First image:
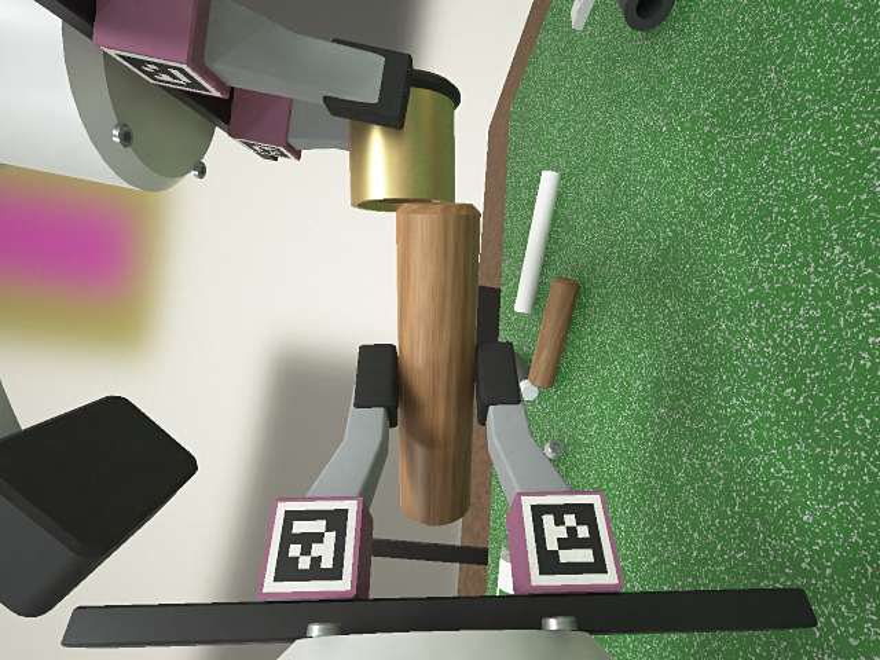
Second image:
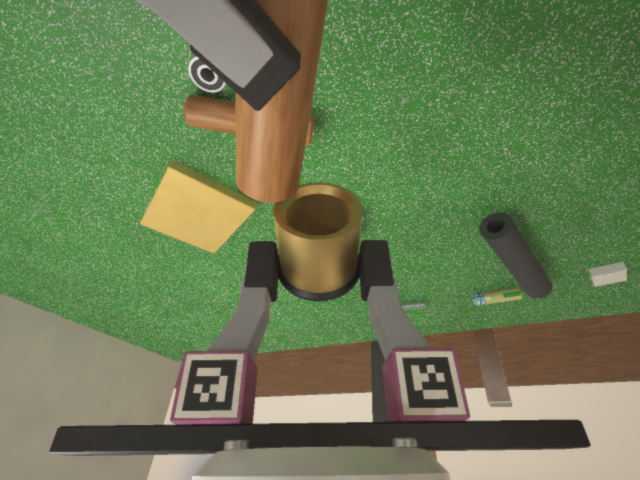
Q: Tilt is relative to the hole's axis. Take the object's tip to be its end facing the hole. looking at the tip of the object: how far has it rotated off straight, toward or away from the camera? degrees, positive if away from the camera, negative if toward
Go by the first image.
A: -10°
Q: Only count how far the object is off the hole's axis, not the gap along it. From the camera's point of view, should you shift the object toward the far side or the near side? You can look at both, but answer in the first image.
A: The far side
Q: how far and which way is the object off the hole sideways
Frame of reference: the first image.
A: 8.5 mm right
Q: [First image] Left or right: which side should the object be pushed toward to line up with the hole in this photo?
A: left
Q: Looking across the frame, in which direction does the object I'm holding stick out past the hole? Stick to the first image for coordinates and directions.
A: To the right.
